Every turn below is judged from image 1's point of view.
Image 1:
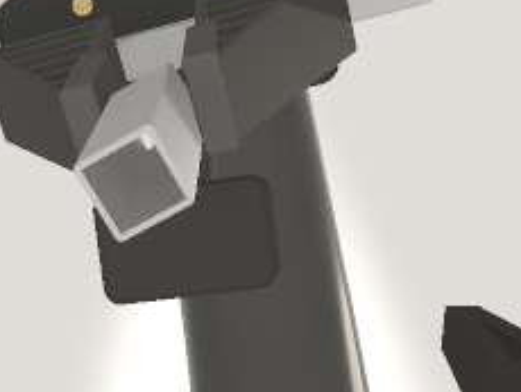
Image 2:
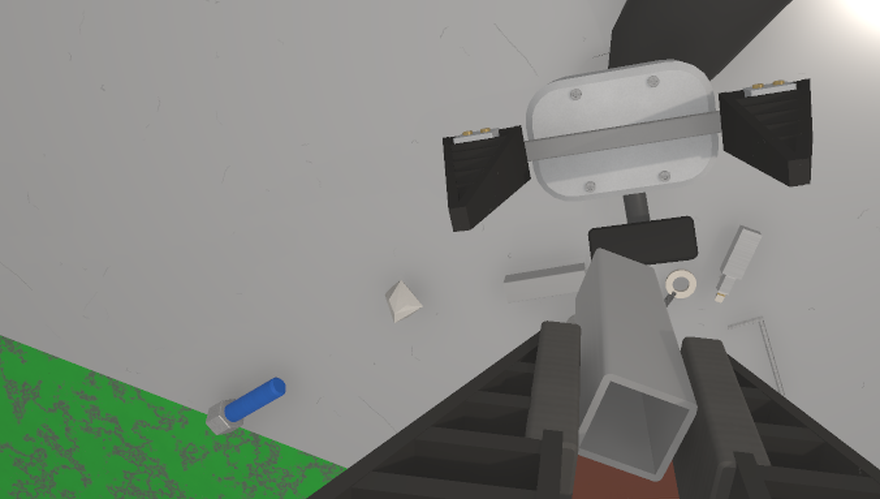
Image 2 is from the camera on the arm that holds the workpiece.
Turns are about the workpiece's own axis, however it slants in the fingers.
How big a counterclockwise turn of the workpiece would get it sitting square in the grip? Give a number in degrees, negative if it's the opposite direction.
-15
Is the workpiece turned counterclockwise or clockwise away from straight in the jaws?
Counterclockwise
